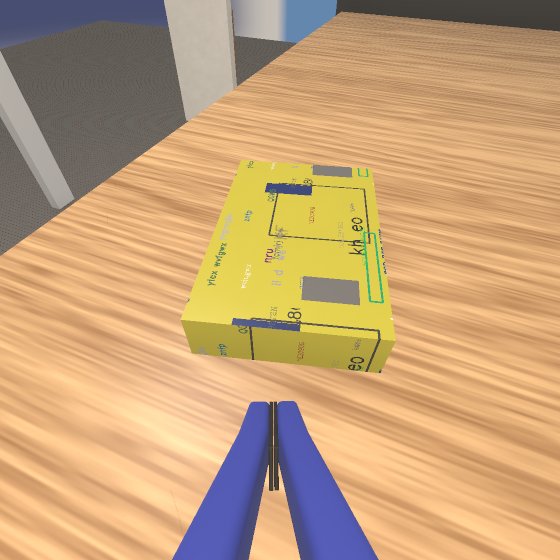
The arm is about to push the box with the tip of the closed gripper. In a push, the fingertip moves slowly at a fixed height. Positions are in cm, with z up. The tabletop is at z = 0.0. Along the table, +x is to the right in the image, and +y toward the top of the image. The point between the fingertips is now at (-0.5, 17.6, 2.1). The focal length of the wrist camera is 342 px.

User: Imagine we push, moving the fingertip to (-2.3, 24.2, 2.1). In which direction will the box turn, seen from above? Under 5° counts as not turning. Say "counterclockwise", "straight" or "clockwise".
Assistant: clockwise

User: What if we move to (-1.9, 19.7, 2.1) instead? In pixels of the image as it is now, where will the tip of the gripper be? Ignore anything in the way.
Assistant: (239, 364)

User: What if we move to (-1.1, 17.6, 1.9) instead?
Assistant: (258, 420)
